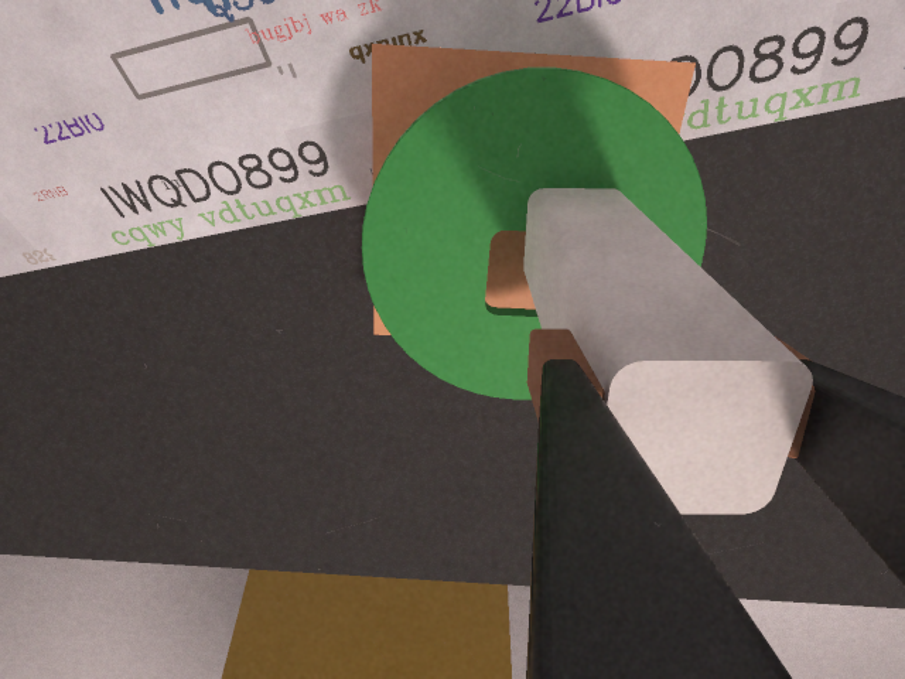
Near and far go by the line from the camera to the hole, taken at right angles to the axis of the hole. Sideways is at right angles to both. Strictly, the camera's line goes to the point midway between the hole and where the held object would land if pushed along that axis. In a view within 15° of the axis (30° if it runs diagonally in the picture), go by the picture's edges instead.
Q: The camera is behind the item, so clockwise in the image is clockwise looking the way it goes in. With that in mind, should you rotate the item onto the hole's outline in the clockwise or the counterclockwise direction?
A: Rotate it in the clockwise direction.
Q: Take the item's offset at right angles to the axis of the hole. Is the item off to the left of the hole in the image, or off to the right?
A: It's off to the right.
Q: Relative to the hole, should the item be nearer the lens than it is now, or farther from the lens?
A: Farther
